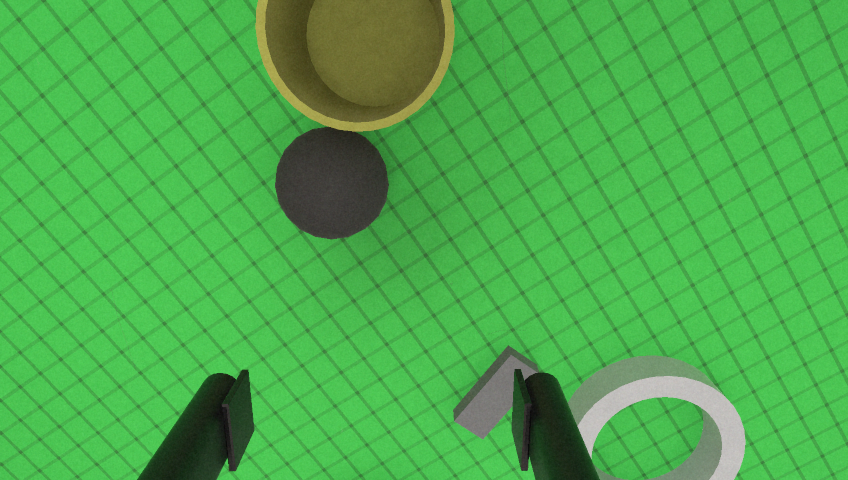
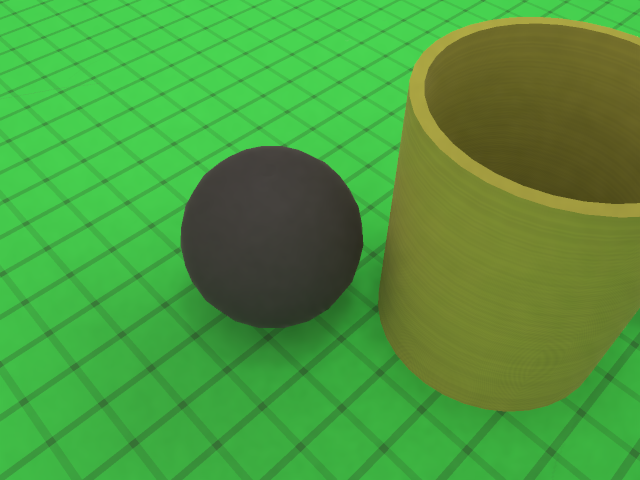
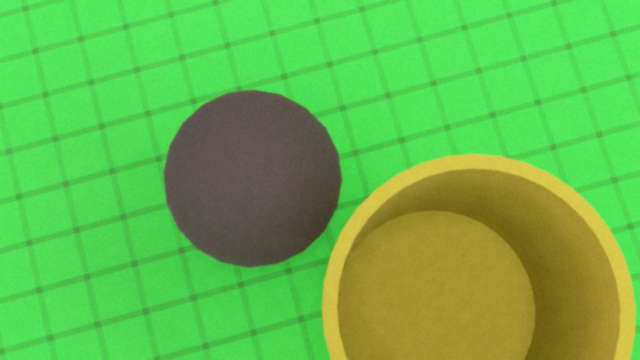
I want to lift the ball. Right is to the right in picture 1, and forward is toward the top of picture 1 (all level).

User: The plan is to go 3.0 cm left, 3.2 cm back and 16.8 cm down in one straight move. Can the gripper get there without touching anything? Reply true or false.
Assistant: true
